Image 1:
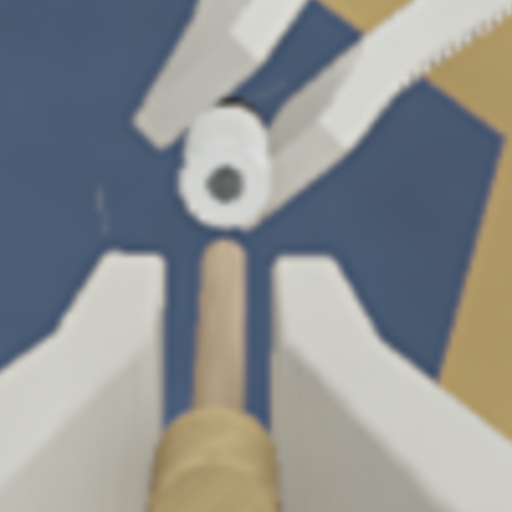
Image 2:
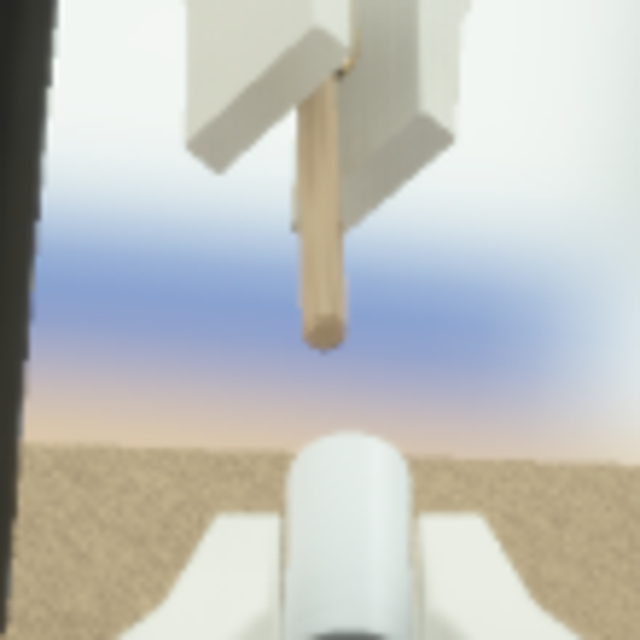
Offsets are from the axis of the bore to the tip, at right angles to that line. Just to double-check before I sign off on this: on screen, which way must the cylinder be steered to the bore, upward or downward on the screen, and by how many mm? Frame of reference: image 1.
Upward, 3.1 mm

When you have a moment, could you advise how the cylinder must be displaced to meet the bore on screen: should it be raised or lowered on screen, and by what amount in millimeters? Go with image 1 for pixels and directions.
Raised, 3.1 mm

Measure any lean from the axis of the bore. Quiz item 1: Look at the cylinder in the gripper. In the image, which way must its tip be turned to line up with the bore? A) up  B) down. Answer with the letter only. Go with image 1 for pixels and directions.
B

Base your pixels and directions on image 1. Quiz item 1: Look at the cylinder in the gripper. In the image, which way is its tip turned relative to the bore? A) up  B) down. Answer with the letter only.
A
